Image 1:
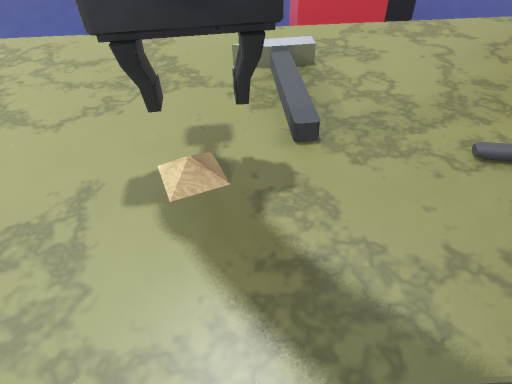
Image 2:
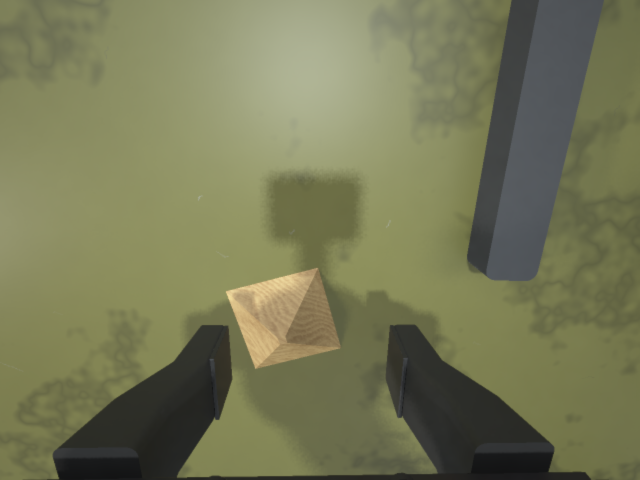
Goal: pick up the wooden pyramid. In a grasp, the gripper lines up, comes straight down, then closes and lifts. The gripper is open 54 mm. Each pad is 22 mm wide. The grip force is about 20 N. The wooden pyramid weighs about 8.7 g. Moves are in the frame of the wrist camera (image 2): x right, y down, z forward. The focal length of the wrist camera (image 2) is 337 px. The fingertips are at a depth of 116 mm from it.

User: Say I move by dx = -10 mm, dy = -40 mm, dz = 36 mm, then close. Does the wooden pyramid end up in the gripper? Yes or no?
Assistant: No

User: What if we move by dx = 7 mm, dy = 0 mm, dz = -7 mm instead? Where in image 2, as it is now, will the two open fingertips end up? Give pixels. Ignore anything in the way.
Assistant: (246, 360) and (413, 359)
